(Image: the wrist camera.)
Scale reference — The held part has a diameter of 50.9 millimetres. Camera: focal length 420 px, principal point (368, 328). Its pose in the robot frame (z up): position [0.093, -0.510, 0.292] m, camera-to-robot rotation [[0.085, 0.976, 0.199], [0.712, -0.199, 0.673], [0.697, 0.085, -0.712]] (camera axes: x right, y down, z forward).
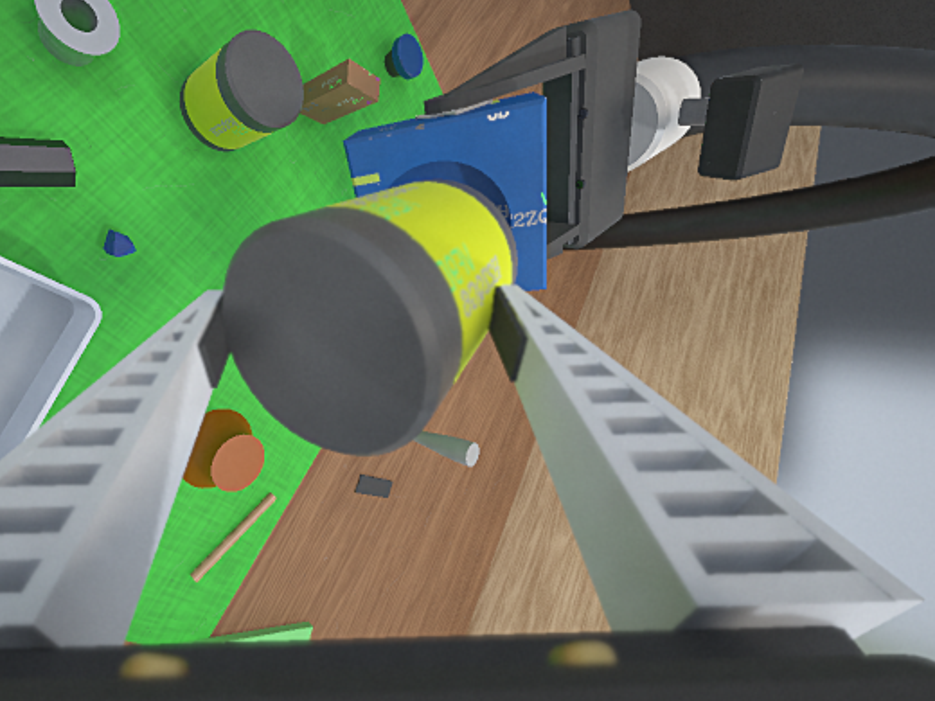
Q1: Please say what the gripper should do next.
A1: Tilt the held part's tail end 18 degrees right and 6 degrees away from the camera, pivoting on its leading end. Move the held part 0.32 cm away from the camera. Then slide it straight in.
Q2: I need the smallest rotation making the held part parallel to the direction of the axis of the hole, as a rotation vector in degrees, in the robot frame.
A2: [-16, 0, 11]
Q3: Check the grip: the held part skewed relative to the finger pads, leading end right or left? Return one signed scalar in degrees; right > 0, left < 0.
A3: 30
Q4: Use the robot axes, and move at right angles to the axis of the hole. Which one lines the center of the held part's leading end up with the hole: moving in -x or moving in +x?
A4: +x
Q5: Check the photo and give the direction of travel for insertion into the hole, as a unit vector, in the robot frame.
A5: [-0.34, 0.79, -0.51]
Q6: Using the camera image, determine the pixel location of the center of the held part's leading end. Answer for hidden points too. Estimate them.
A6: (436, 261)
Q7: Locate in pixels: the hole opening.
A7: (440, 232)
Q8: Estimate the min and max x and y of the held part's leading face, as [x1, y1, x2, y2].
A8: [373, 185, 511, 328]
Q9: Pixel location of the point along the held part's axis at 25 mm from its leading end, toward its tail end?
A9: (405, 284)
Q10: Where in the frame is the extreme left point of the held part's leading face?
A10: (373, 249)
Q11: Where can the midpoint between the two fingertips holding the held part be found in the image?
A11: (362, 308)
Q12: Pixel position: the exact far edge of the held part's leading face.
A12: (427, 325)
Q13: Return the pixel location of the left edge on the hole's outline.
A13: (373, 227)
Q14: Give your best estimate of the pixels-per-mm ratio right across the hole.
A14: 2.5
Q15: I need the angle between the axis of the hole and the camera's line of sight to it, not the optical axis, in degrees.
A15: 19
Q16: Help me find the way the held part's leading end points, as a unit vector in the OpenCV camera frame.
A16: [0.48, -0.38, 0.79]
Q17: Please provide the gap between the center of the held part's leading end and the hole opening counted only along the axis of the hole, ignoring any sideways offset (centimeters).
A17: 3.66
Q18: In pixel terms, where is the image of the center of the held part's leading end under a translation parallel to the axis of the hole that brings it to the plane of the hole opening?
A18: (441, 224)
